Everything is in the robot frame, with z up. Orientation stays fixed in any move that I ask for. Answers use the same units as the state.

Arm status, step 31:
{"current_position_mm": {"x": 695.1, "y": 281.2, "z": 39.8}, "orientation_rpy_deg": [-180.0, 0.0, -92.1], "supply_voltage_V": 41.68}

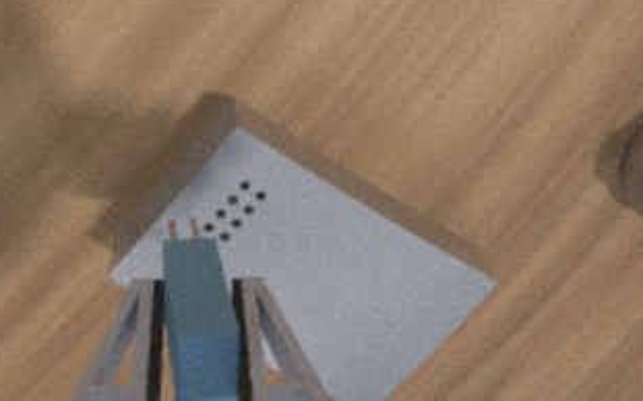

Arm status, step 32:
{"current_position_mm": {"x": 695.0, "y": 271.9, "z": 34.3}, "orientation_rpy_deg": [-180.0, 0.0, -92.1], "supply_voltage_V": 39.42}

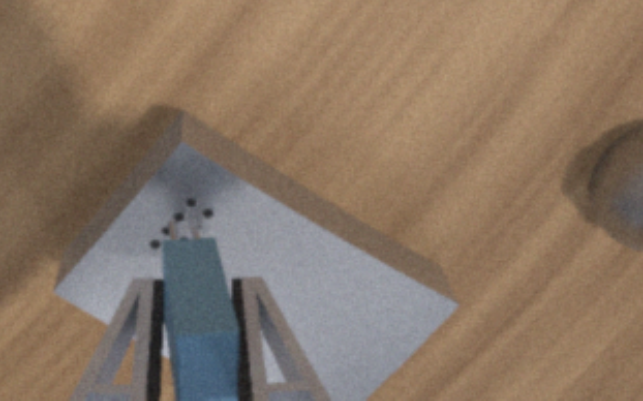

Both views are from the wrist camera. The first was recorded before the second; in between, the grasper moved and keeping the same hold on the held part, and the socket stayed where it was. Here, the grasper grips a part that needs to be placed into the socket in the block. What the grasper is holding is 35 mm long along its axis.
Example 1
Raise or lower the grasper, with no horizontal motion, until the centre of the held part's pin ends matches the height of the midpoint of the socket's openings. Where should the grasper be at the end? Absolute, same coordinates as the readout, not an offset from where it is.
{"x": 695.0, "y": 271.9, "z": 26.4}

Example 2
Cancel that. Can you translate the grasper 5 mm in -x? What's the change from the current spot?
{"x": -5.0, "y": 0.0, "z": 0.0}
